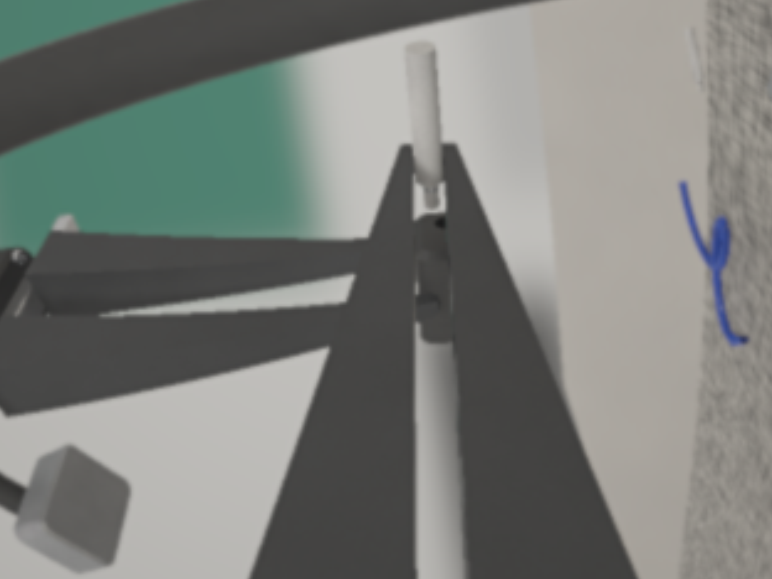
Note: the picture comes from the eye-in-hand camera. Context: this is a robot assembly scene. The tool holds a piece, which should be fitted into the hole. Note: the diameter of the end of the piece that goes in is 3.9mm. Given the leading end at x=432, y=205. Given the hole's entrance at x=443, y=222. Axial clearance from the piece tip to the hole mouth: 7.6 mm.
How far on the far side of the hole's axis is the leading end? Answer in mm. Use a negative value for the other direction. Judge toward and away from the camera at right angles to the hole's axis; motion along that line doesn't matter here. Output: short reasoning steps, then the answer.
Leading end at x=432, y=205, hole at x=443, y=222
Gap along the axis ≈ 7.6 mm
Pushed straight in, it lands at x=433, y=230
Its miss has a component of 7.0 px nearer to the camera
Scale that way ≈ 2.51 px/mm
Offset = 7.0 / 2.51 = 2.8 mm
=> -2.8
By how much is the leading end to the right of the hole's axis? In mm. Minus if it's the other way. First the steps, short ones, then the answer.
Leading end at x=432, y=205, hole at x=443, y=222
Gap along the axis ≈ 7.6 mm
Pushed straight in, it lands at x=433, y=230
Its miss has a component of 11.0 px to the left
Scale that way ≈ 4.09 px/mm
Offset = 11.0 / 4.09 = 2.7 mm
=> -2.7
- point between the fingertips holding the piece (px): x=428, y=149
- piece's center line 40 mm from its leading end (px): x=420, y=52
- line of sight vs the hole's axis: 52°
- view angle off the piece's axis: 54°
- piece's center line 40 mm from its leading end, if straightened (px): x=426, y=53
